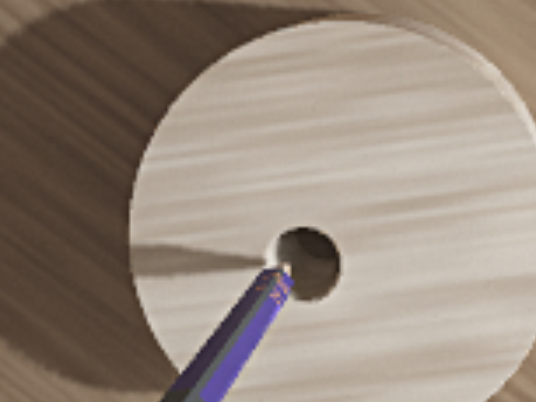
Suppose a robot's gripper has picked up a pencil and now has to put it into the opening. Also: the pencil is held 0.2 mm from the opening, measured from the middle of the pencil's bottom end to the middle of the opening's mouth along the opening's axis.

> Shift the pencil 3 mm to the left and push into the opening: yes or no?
No. That move goes the wrong way. Shift the pencil 3 mm to the right. Then push it straight in.

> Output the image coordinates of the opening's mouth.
[302, 264]

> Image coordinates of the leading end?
[289, 264]

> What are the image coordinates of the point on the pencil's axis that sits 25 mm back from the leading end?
[261, 303]

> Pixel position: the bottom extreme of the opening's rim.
[302, 301]

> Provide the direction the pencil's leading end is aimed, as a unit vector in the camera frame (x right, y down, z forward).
[0.04, -0.03, 1.00]

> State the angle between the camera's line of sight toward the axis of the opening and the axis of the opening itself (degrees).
18°

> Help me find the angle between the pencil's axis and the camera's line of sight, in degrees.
19°

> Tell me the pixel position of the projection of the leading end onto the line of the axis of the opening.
[302, 265]

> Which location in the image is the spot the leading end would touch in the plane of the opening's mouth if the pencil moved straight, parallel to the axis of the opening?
[289, 263]
